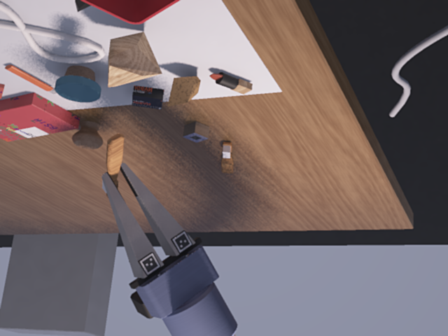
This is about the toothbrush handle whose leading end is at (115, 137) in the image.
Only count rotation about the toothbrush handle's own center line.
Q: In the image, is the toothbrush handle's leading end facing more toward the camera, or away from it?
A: Toward
